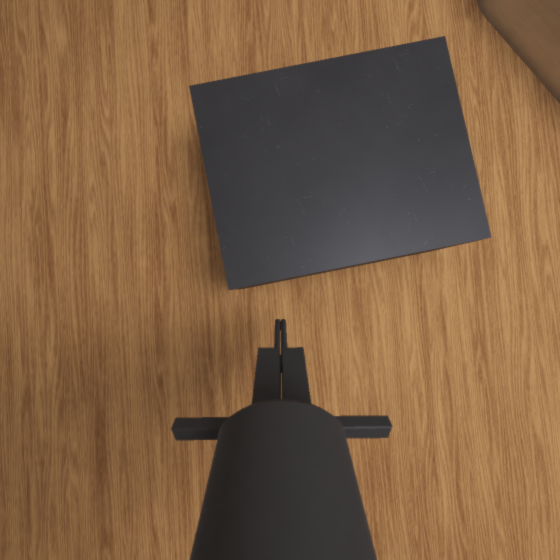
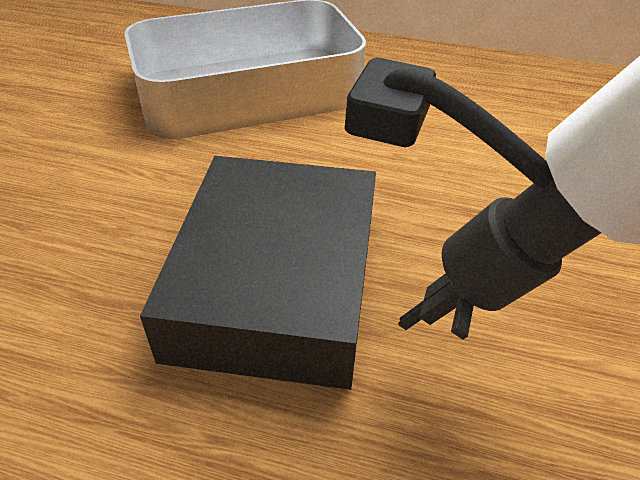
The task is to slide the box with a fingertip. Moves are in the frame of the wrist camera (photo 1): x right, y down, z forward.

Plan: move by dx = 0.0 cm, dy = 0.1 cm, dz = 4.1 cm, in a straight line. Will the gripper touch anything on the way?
No

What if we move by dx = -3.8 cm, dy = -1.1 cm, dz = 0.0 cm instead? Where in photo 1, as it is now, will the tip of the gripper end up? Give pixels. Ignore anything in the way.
[236, 309]

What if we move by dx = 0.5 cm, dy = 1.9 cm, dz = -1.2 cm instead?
[287, 351]

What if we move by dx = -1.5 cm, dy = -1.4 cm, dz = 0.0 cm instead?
[262, 306]

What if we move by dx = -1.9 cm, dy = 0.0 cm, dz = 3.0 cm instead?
[261, 316]
